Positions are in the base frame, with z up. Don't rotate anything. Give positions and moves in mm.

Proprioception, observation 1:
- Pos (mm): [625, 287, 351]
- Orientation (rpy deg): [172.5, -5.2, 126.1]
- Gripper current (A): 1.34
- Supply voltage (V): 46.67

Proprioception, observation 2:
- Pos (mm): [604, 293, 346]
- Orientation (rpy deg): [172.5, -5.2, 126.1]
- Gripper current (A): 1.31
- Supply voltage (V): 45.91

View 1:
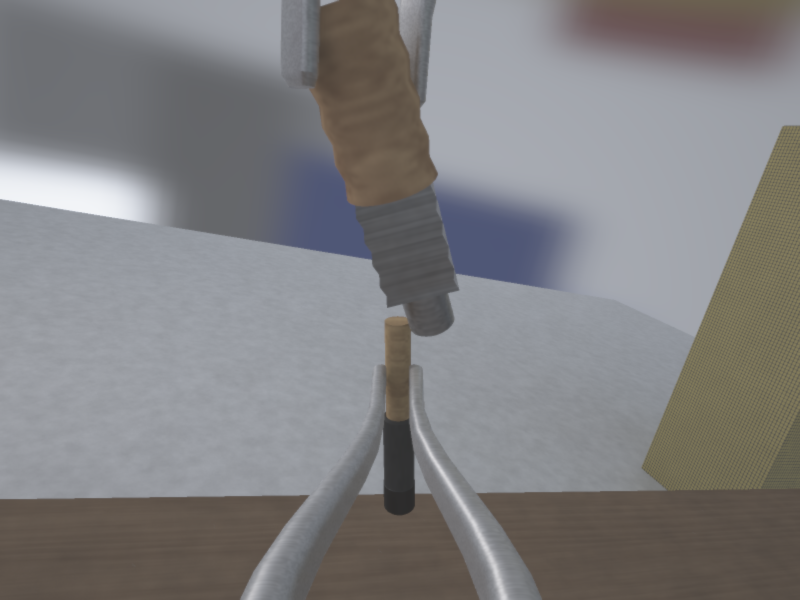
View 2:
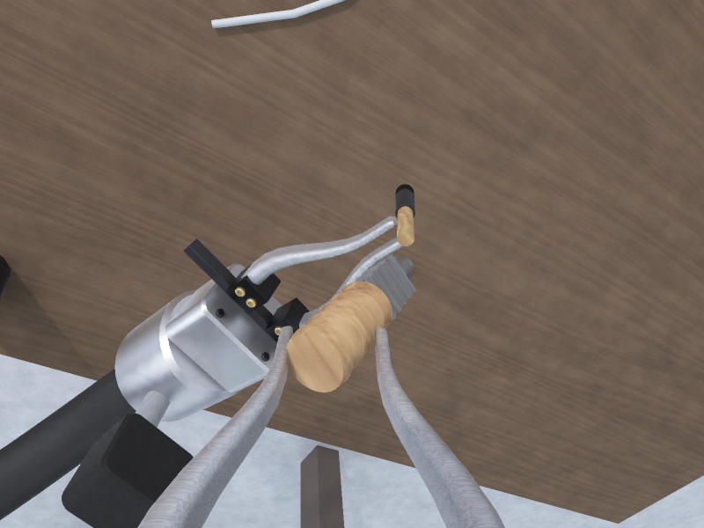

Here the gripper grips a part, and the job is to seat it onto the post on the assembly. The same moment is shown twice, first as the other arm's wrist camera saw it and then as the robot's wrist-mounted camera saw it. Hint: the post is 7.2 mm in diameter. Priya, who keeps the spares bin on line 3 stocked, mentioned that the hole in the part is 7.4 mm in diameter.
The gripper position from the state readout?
[604, 293, 346]

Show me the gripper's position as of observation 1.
[625, 287, 351]
